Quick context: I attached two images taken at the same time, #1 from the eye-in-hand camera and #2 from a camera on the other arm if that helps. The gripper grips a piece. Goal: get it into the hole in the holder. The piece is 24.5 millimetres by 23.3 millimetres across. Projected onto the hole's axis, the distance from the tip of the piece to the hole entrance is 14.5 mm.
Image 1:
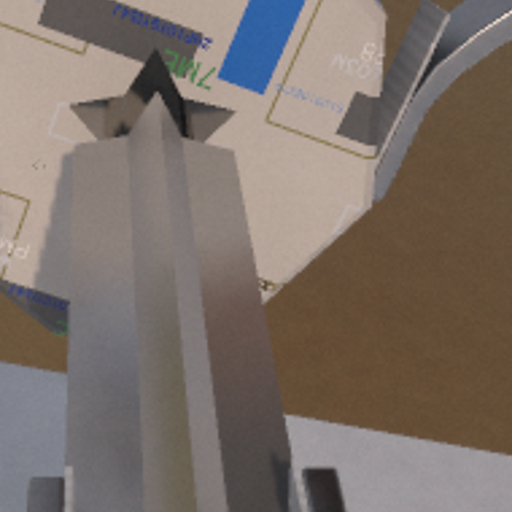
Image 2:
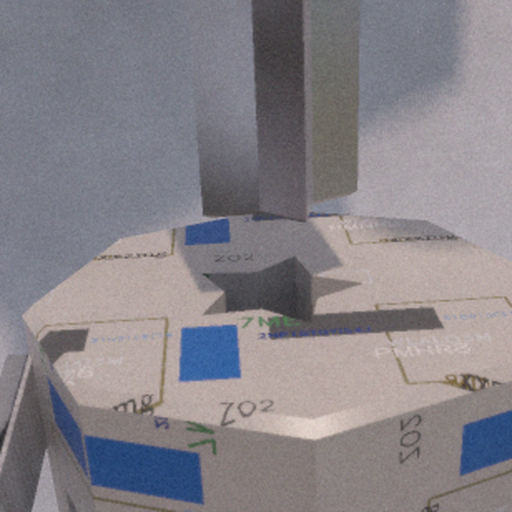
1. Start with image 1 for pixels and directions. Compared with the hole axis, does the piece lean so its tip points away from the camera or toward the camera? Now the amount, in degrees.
0°
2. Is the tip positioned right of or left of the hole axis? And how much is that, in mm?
0 mm
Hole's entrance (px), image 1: (150, 134)
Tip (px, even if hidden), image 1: (152, 170)
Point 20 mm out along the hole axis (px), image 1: (154, 185)
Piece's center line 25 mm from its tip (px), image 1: (157, 242)
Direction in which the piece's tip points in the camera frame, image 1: [-0.01, -0.60, 0.80]
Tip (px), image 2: (272, 199)
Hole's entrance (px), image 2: (274, 288)
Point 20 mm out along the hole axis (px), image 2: (269, 163)
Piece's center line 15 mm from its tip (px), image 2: (268, 97)
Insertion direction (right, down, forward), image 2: [0.04, 0.87, 0.50]
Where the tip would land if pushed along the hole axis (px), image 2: (275, 288)
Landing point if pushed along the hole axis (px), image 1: (149, 134)
